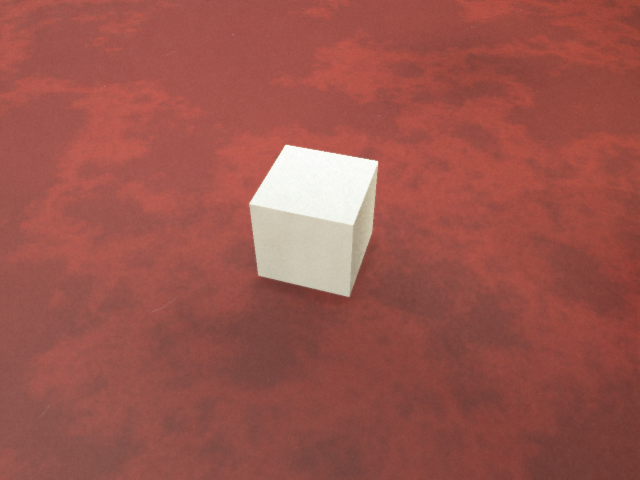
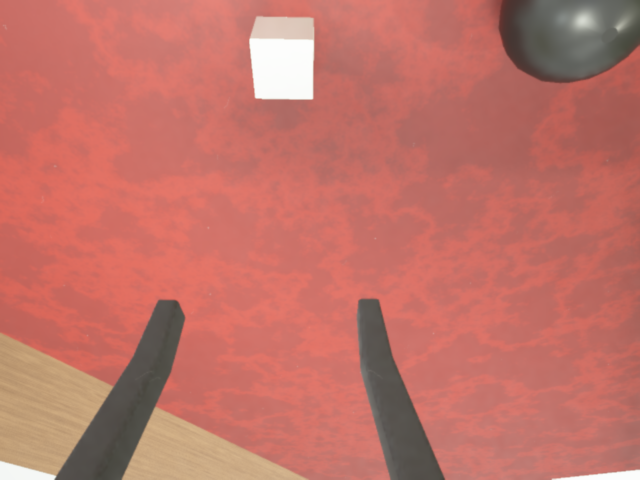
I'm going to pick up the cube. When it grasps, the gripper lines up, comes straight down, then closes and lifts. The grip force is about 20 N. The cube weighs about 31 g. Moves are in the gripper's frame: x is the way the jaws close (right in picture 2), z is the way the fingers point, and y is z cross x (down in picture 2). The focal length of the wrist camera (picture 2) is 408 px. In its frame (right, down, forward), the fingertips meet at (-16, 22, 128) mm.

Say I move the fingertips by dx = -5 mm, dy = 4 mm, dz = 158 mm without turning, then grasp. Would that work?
Yes.

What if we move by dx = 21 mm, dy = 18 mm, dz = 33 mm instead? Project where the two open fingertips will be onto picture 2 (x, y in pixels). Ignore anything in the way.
(264, 265) and (401, 264)

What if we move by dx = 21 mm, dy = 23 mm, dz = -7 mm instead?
(255, 363) and (415, 362)
